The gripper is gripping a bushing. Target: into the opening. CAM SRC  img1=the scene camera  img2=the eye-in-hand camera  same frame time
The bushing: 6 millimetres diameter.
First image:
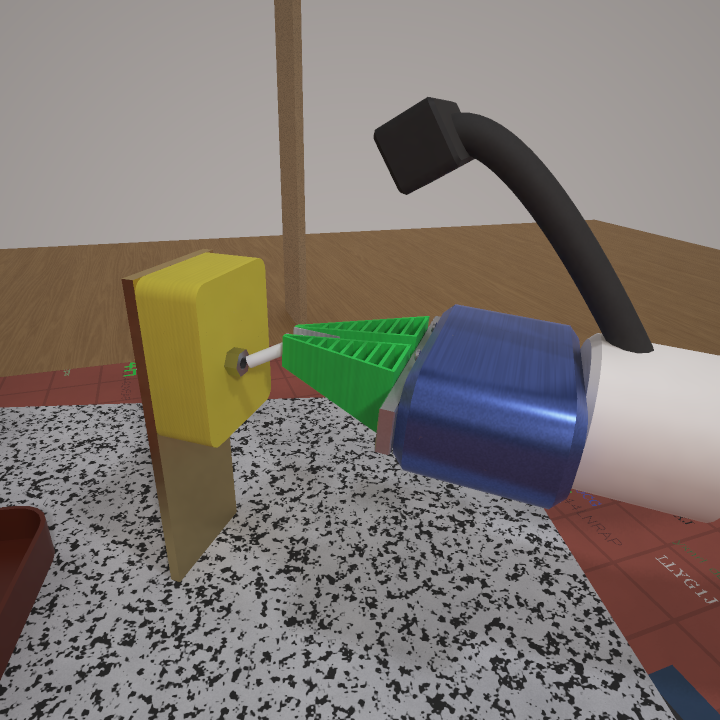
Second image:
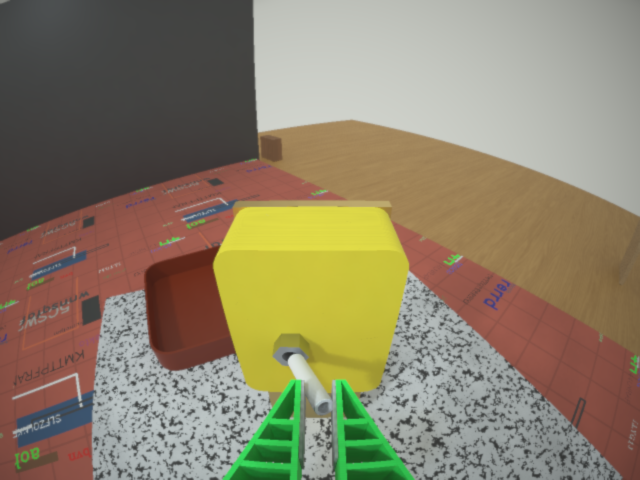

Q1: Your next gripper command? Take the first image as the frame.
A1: Swing the bushing's rear end 30 degrees toward the bottom of the picture and 8 degrees to the near side, pivoting on its tip. Move the bushing 0.8 mm toward the bottom of the picture and 1.9 mm to the near side. Then push it straight in.
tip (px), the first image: [248, 362]
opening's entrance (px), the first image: [243, 363]
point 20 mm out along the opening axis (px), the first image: [281, 369]
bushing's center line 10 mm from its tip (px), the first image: [268, 354]
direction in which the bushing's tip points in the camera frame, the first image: [-0.93, 0.35, 0.11]
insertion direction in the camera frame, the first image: [-0.95, -0.15, 0.27]
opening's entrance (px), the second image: [290, 356]
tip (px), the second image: [296, 361]
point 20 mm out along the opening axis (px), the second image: [286, 404]
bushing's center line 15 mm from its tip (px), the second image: [308, 382]
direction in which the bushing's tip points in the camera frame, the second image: [-0.33, -0.10, 0.94]
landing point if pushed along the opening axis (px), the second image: [296, 357]
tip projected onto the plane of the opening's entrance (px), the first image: [245, 361]
